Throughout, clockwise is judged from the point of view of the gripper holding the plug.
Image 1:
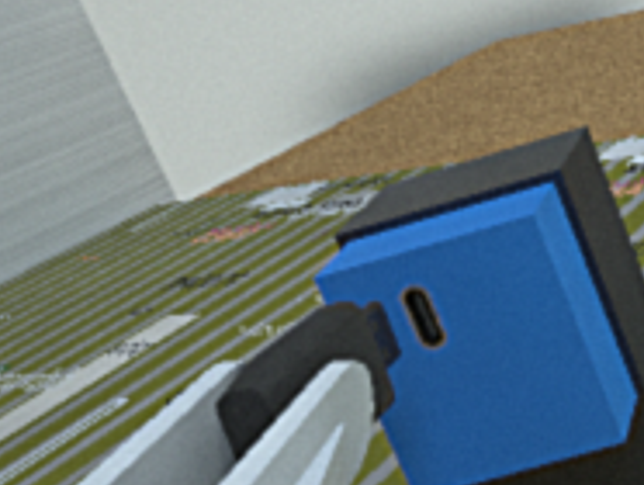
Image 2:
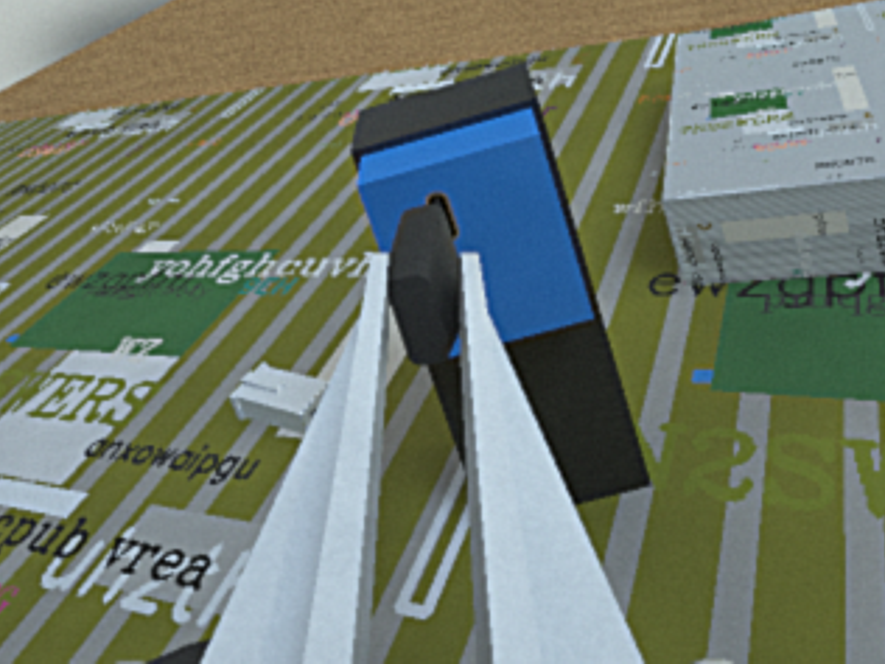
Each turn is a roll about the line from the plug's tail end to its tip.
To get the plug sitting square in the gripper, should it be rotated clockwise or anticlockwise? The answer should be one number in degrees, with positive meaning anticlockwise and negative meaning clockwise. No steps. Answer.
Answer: -17
